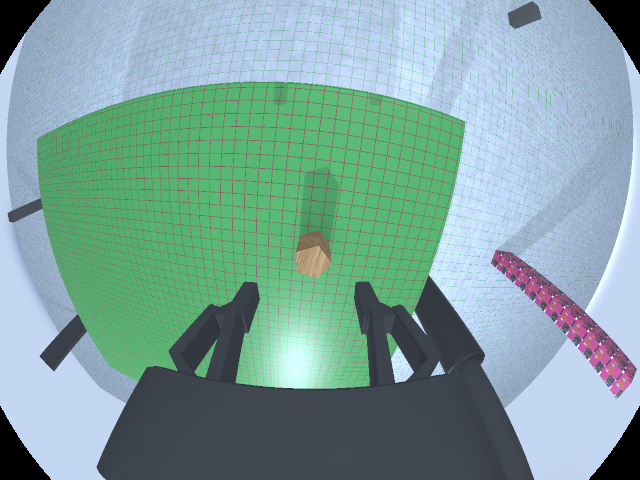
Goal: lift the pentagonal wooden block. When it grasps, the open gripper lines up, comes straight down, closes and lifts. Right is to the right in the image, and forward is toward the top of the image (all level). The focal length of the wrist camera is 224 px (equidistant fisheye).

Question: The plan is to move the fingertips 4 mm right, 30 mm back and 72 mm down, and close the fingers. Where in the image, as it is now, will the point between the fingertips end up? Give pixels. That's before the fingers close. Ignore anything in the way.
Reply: [313, 274]

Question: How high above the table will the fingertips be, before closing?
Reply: 15 mm

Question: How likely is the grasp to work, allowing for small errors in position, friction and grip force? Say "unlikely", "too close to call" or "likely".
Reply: unlikely

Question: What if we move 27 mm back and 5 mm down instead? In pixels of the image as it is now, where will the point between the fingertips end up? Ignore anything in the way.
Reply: [307, 314]

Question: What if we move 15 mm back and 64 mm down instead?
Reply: [309, 266]

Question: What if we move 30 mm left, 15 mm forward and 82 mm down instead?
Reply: [280, 232]

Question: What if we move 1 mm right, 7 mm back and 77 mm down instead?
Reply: [310, 253]

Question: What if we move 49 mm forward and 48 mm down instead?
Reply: [307, 208]

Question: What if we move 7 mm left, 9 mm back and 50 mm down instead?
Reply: [300, 267]

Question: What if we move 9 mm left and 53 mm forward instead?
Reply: [289, 222]

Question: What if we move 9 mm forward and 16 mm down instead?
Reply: [306, 269]
